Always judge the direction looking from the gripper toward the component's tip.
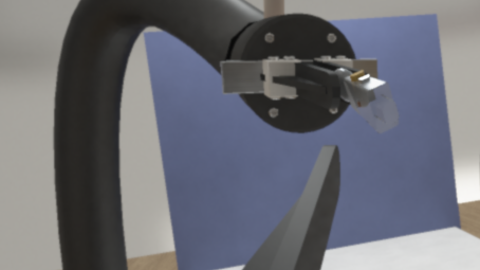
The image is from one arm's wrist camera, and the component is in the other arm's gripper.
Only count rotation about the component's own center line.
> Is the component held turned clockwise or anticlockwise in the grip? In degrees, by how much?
19° clockwise
